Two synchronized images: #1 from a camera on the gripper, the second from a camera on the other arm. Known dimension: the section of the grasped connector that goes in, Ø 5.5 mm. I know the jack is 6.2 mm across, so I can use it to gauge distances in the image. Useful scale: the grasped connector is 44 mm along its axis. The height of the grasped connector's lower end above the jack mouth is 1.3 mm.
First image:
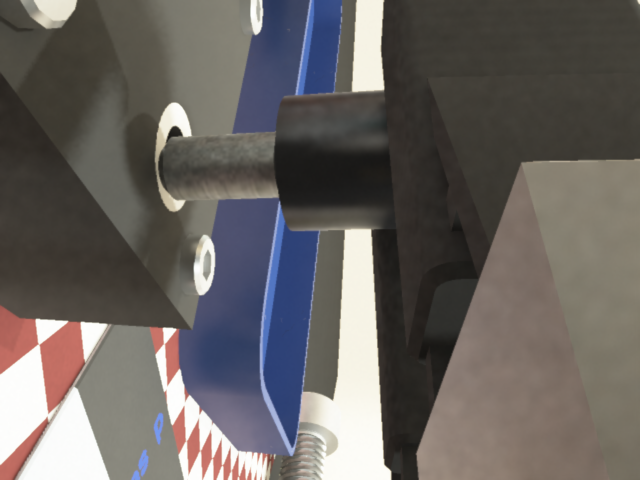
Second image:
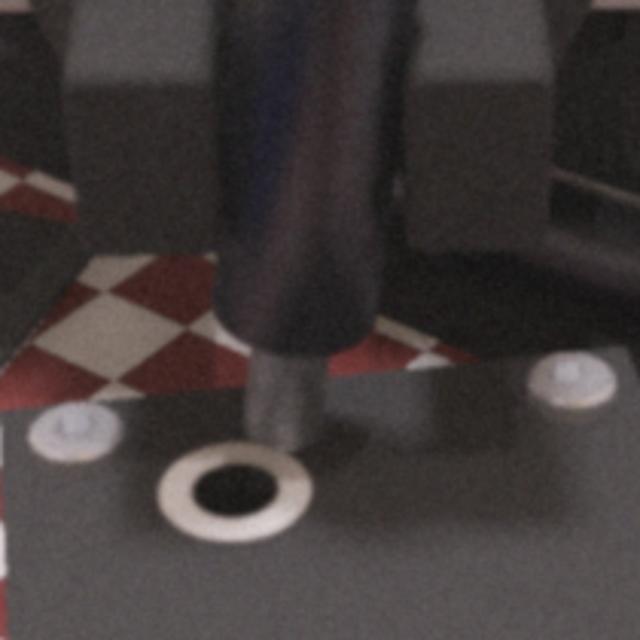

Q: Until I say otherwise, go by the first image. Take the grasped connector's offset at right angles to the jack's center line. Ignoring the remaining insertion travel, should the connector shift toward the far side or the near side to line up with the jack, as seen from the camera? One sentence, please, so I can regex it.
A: It should shift toward the far side.
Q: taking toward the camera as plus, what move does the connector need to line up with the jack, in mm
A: -5.4 mm
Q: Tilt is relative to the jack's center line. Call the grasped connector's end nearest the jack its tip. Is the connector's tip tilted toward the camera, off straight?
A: No.
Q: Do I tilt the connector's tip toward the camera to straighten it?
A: Yes.
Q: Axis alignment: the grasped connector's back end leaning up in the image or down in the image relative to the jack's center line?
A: Up
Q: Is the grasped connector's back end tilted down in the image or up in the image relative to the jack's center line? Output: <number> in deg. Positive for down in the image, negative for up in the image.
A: -4.6
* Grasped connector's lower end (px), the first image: (167,169)
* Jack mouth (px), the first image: (175,157)
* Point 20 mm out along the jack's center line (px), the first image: (383,166)
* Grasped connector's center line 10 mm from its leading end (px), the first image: (279,164)
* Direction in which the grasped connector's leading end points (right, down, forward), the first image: [-0.99, 0.02, 0.16]
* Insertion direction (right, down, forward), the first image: [-1.00, -0.05, 0.08]
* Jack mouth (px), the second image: (235,490)
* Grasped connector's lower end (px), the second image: (282,435)
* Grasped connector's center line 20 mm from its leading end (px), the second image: (306,196)
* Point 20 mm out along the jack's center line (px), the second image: (221,249)
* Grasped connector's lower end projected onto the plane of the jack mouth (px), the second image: (282,448)
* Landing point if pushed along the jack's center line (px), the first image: (153,168)
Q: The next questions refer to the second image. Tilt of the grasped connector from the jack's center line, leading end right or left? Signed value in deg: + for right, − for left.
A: -6.2
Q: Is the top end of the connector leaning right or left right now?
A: Right
